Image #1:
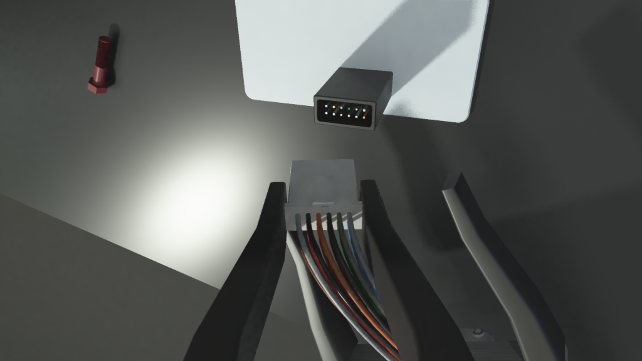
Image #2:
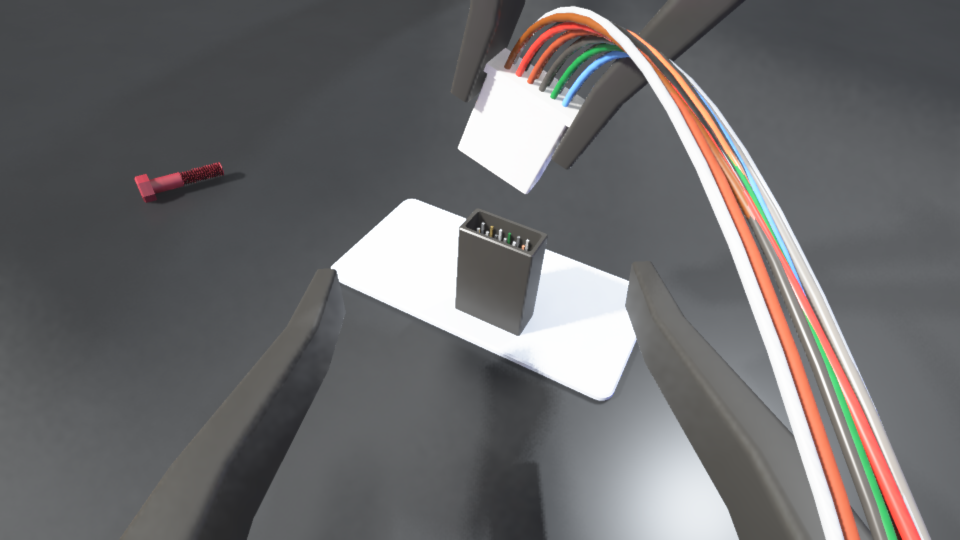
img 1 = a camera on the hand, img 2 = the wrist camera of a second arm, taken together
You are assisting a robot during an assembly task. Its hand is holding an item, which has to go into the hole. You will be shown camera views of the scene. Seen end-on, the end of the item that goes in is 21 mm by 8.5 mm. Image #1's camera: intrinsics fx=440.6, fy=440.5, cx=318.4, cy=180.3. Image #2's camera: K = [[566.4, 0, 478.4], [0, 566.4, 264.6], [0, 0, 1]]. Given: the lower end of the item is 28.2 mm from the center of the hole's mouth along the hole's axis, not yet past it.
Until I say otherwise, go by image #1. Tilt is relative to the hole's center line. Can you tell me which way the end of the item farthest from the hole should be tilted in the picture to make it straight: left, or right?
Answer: Left
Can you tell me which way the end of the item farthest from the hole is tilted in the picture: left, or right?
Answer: Right
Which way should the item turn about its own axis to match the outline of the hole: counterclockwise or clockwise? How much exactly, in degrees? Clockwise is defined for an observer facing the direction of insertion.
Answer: 0 degrees
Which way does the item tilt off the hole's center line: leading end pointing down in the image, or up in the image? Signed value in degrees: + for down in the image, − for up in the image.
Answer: -3
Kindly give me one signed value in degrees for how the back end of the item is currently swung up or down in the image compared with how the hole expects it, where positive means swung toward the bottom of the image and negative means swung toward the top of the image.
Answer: +3°
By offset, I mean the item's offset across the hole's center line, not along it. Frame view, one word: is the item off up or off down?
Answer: down
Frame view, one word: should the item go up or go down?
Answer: up
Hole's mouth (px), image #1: (344, 113)
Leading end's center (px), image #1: (322, 169)
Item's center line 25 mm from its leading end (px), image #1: (323, 217)
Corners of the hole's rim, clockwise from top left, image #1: (316, 99), (372, 105), (371, 127), (317, 121)
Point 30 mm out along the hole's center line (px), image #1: (319, 149)
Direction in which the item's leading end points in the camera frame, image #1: [-0.01, -0.58, 0.81]
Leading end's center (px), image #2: (499, 163)
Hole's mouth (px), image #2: (503, 230)
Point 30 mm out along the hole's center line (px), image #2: (514, 142)
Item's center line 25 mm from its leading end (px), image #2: (537, 85)
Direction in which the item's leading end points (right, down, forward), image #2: [-0.31, 0.55, 0.78]
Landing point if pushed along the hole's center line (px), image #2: (490, 247)
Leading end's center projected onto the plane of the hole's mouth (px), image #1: (344, 134)
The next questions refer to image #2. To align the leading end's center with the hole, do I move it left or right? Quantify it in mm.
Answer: Right, 3.2 mm
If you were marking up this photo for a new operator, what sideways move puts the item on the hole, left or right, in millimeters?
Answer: Right, 3.2 mm
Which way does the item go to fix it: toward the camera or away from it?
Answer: Away from the camera, 8.3 mm.
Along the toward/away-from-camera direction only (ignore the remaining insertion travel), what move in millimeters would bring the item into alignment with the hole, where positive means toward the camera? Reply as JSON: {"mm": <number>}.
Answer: {"mm": -8.3}
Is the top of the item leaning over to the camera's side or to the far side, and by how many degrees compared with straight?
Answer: To the camera's side, 10 degrees.
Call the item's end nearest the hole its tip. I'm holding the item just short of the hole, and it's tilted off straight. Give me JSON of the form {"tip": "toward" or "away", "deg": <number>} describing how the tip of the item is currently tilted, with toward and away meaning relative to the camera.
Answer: {"tip": "away", "deg": 10}
